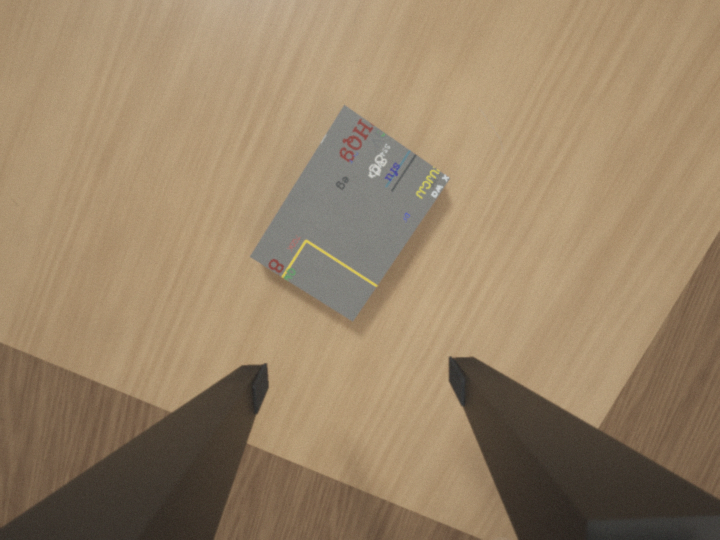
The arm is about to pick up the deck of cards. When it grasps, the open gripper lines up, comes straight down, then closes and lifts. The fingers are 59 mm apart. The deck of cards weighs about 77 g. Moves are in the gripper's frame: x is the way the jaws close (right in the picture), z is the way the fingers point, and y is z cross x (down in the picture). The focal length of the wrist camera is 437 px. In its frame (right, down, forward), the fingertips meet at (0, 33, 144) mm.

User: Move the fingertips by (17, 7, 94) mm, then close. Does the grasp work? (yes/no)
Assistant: no

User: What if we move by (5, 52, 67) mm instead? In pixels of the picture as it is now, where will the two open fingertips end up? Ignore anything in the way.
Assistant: (311, 416) and (429, 411)

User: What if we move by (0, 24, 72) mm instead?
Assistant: (298, 359) and (416, 354)

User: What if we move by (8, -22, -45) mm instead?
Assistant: (261, 363) and (531, 353)

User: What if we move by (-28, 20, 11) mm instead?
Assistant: (200, 417) and (363, 411)

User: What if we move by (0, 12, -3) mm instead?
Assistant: (269, 415) and (450, 408)

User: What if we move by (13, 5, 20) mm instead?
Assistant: (315, 364) and (471, 358)

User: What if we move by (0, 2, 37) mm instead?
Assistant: (285, 342) and (429, 337)

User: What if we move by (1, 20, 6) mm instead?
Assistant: (279, 423) and (448, 416)
